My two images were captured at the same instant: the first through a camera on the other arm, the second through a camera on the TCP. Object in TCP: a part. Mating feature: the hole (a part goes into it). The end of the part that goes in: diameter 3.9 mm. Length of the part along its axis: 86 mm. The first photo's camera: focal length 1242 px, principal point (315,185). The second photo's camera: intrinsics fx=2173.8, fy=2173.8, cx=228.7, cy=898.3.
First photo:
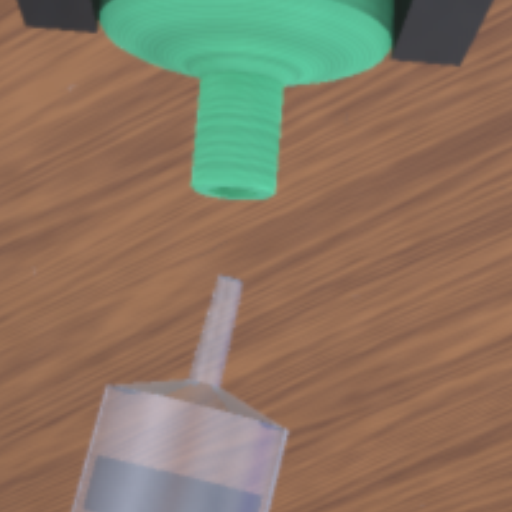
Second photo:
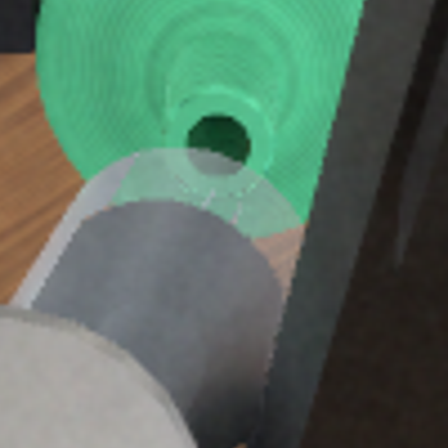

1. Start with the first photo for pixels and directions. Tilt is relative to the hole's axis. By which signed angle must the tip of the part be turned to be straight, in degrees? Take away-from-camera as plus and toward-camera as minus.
-2°
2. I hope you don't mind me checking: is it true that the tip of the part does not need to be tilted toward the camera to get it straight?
No
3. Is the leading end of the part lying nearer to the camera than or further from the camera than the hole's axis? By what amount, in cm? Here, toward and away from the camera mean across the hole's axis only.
further, 0.10 cm
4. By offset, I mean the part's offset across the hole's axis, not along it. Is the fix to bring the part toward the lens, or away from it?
Toward the lens, 1.0 mm.
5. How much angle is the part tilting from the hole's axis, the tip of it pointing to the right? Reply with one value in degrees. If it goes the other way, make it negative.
+10
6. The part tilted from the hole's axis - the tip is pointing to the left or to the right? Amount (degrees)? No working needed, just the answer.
right, 10 degrees
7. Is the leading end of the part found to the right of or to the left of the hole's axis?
right
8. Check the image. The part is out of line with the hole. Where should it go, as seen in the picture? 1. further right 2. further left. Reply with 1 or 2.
2
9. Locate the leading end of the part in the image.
(231,279)
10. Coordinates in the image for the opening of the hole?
(233,192)
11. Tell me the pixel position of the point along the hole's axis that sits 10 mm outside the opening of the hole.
(226,274)
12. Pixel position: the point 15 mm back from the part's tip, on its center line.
(199,403)
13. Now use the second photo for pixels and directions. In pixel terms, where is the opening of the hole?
(218,146)
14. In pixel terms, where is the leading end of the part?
(222,205)
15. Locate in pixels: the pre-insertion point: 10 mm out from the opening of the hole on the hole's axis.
(215,192)
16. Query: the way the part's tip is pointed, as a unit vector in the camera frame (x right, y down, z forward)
[0.19, -0.63, 0.76]
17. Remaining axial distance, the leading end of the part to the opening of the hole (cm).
1.04 cm
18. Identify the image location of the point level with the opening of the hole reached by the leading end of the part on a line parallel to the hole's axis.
(225,156)
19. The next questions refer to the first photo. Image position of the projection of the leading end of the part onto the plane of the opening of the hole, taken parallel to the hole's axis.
(238,194)
